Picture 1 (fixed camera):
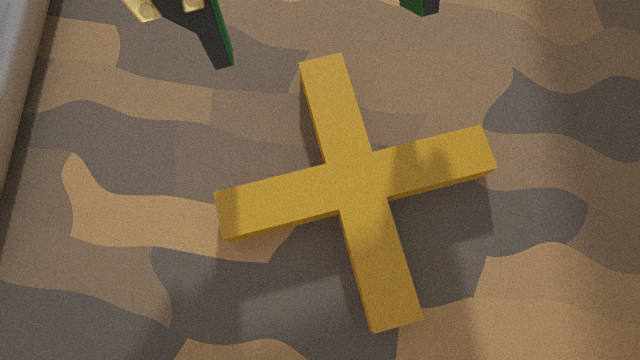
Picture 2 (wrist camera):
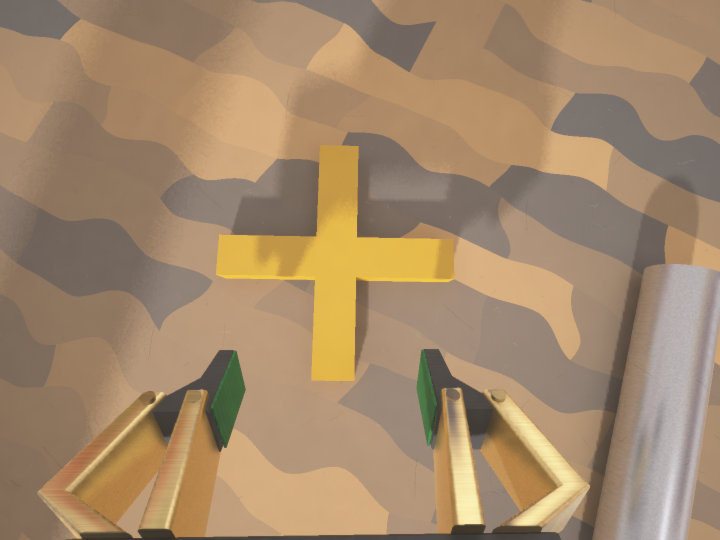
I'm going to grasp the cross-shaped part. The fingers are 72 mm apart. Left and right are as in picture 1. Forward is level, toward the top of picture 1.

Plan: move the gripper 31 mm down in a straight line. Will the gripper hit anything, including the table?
No
